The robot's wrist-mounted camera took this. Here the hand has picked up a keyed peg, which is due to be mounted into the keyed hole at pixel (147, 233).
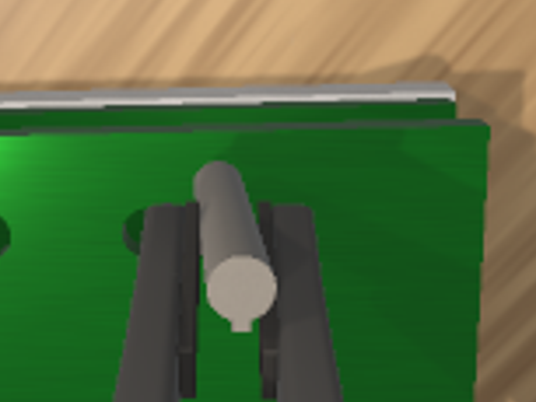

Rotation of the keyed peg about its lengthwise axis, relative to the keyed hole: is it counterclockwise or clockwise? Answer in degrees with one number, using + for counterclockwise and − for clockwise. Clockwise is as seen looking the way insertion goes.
-1.0

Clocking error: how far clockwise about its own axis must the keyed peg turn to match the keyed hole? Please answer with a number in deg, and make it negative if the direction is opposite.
-1.0

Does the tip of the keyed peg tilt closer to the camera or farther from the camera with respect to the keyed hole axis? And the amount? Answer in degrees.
Farther, 1.0°

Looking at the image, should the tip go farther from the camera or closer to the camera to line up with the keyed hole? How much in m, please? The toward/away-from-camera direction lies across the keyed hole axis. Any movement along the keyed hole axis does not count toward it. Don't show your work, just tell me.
Farther, 0.014 m

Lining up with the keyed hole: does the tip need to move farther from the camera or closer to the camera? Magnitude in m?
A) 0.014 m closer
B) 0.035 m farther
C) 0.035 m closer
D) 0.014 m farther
D

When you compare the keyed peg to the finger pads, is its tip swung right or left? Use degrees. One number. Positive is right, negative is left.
-3.8

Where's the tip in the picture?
[217, 184]

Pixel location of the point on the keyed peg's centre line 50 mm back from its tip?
[236, 266]

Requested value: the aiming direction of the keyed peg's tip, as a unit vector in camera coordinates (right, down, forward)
[-0.01, -0.24, 0.97]

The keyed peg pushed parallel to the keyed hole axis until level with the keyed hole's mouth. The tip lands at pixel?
[217, 175]

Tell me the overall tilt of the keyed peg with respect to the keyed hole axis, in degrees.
2.4°
